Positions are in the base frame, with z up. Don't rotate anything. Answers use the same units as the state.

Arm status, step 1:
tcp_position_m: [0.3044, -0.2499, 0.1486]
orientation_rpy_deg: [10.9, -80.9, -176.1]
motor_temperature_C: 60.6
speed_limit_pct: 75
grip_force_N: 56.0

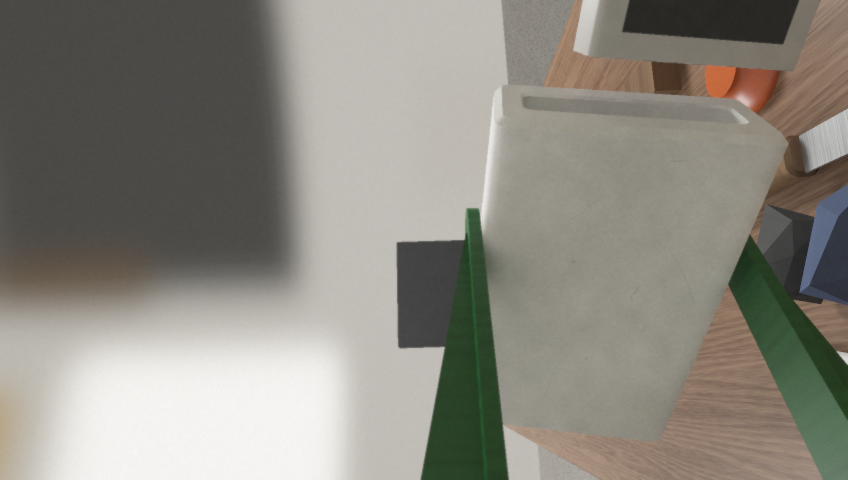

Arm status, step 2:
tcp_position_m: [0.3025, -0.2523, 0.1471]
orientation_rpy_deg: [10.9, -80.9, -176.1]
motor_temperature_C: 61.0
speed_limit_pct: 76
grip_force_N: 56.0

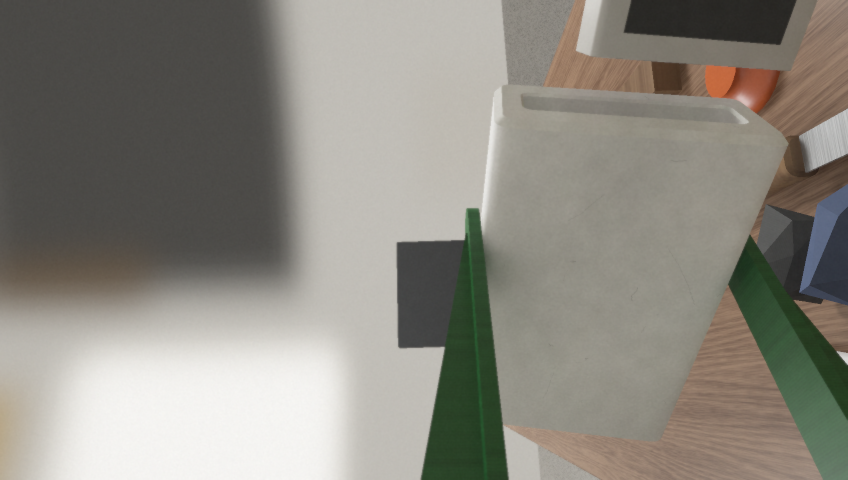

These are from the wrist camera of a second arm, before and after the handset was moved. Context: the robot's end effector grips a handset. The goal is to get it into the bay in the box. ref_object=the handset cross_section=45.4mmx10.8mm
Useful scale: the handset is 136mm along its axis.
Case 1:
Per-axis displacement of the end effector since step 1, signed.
[-0.0019, -0.0024, -0.0015]
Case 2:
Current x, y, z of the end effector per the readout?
[0.3025, -0.2523, 0.1471]
